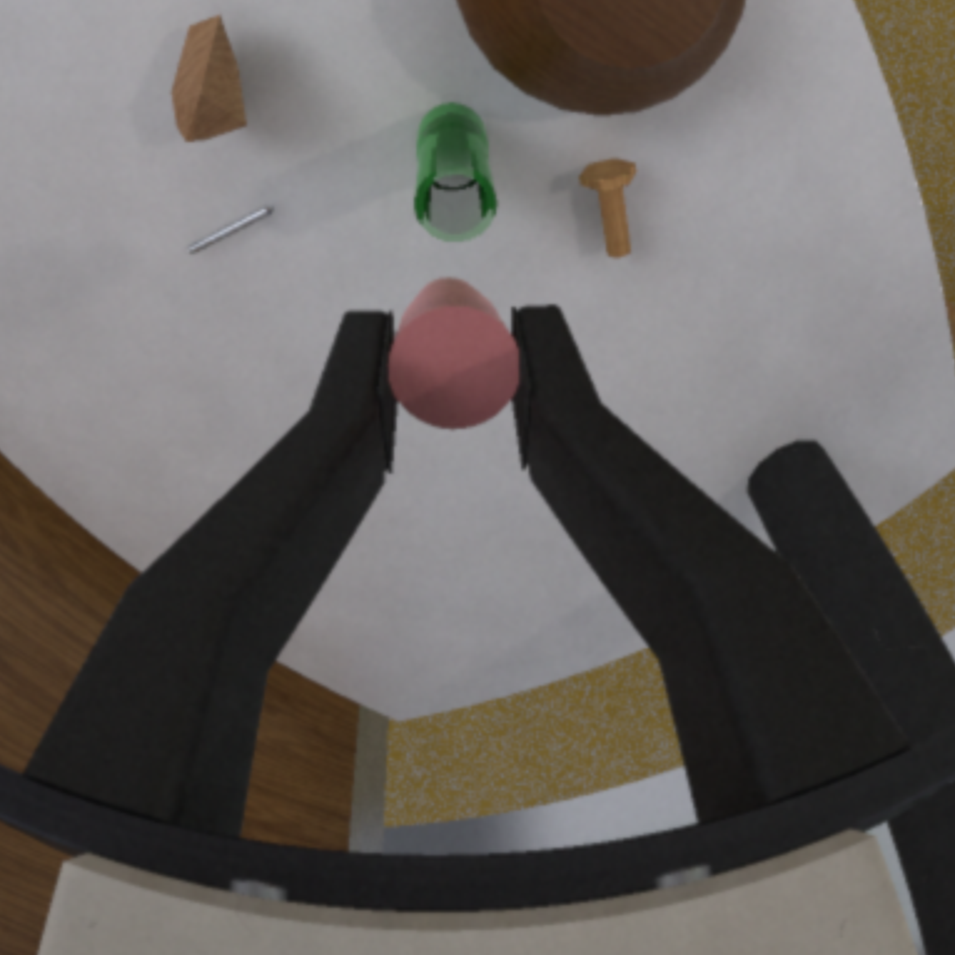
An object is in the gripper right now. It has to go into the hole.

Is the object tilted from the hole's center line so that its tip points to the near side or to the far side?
far side
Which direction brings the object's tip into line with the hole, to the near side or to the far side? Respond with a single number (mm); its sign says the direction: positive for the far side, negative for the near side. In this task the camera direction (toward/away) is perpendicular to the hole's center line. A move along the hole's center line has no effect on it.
2.7
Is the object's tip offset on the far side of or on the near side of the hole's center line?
near side
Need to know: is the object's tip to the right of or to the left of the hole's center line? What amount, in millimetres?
left, 3.1 mm
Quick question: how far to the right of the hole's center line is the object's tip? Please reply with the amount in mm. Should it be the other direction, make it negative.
-3.1
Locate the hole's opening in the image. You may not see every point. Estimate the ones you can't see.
[455, 205]
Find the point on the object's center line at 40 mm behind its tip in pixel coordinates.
[453, 362]
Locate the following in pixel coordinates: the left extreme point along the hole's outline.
[423, 206]
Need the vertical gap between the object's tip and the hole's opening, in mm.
72.5 mm
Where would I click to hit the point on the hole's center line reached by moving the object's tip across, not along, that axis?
[461, 320]
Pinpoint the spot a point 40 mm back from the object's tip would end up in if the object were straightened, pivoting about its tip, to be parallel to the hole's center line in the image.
[450, 423]
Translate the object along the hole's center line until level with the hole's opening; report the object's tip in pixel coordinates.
[446, 198]
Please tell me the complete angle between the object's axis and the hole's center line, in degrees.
19 degrees
